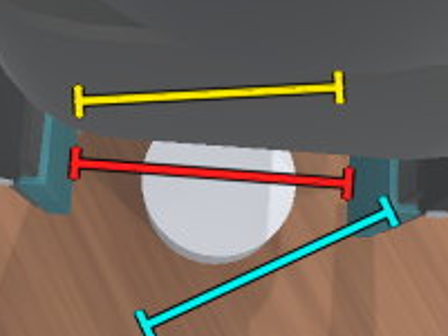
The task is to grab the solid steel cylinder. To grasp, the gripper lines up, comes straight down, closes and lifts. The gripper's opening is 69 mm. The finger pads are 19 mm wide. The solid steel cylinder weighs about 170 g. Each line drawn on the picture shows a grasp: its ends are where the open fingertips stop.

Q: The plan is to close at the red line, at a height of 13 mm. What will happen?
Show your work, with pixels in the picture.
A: Open fingertips: (74, 163) and (348, 183)
Way in: clear.
The fingers overlap it by 7 mm from their tips.
Width at the pads: 37 mm
Once gripped, the pads press on it head-on.
Weight: about 170 g
Center of mass: (216, 187), 3 mm horizontally from the middle of where it's gripped
The pads can hold that.
Answer: It's held firmly, and lifts cleanly.
